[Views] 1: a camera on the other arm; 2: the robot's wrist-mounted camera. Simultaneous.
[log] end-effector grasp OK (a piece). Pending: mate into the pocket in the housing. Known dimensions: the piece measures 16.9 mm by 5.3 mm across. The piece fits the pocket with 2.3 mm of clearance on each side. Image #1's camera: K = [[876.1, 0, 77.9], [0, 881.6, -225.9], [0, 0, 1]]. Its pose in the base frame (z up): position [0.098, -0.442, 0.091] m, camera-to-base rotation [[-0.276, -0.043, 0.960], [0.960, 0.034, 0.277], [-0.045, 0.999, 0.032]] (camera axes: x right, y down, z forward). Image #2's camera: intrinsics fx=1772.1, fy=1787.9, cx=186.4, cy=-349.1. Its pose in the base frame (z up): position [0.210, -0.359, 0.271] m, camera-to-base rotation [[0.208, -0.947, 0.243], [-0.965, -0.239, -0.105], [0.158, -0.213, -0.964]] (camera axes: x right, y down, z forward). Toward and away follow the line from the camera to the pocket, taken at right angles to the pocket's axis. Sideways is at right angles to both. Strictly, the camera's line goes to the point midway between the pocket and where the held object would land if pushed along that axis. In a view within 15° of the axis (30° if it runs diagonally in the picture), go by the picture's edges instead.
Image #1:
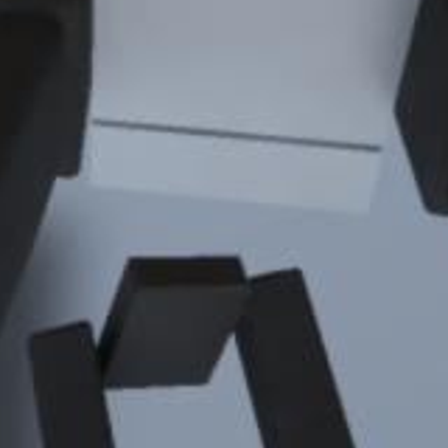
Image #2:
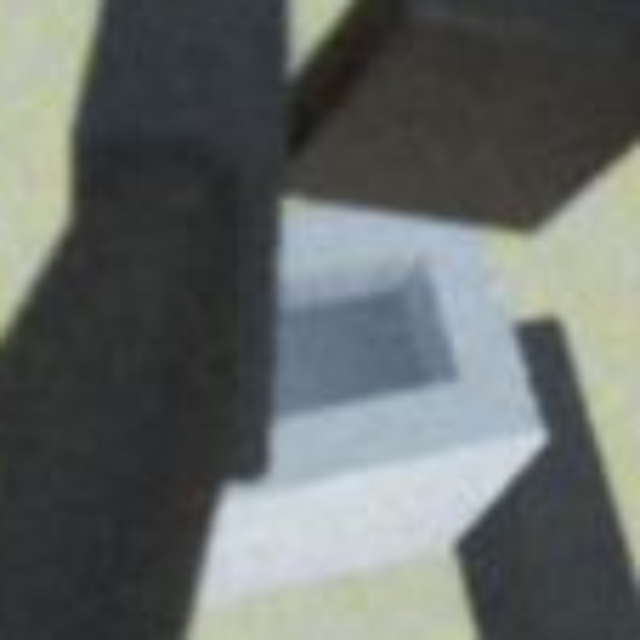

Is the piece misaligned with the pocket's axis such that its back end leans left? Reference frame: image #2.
no
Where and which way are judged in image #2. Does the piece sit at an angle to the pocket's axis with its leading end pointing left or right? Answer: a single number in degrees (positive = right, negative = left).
-10
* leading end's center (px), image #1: (191, 271)
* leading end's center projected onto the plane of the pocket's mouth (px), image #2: (327, 328)
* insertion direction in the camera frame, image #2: [-0.08, 0.61, 0.79]
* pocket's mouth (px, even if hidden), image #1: (223, 131)
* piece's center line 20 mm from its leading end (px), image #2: (534, 30)
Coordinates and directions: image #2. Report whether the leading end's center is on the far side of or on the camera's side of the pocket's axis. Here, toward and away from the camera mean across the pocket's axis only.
far side
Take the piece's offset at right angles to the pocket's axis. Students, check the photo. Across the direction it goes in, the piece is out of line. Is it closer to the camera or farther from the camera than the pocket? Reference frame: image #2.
Farther
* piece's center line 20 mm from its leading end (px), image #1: (156, 354)
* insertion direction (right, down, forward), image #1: [0.01, -0.89, -0.46]
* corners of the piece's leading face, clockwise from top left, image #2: (272, 125), (513, 164), (519, 230), (272, 191)
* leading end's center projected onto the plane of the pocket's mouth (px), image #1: (206, 126)
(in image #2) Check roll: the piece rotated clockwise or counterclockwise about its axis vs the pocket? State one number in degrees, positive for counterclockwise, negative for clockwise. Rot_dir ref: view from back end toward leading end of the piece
-15
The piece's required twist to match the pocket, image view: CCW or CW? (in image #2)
CCW
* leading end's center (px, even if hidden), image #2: (396, 177)
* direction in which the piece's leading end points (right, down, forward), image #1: [0.20, -0.87, -0.44]
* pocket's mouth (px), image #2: (302, 341)
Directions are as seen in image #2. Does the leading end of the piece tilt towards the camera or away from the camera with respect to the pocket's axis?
towards
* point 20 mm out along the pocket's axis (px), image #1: (210, 236)
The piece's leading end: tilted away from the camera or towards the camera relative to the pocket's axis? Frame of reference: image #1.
away
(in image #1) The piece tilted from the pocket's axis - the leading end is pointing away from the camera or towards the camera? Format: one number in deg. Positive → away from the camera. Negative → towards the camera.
3
